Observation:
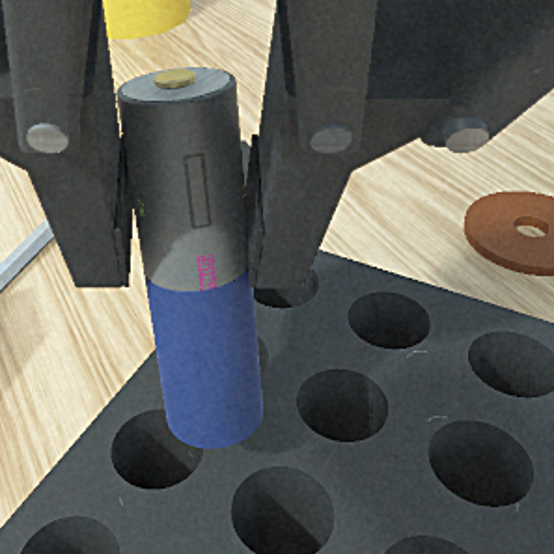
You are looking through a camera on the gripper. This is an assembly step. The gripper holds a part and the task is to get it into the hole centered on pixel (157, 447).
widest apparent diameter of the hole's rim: 94 px
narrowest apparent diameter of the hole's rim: 79 px
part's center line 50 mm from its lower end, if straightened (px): (196,199)
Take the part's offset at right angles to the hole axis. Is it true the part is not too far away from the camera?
Yes
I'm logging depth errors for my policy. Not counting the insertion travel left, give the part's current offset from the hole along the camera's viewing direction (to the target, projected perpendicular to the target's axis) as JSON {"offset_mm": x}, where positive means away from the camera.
{"offset_mm": -4.1}
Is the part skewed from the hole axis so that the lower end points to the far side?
no
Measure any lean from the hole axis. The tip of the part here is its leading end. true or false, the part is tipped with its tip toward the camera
true
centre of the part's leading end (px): (214,414)
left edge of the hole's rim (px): (110,453)
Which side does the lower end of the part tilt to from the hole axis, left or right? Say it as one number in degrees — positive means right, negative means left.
0.8
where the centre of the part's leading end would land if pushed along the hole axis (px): (218,456)
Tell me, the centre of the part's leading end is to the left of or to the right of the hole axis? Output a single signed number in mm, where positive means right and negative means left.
12.0
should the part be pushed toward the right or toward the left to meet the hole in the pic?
toward the left
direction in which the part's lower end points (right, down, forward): [0.11, 0.90, 0.43]
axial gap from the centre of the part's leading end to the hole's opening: 13.2 mm
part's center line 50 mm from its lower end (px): (186,173)
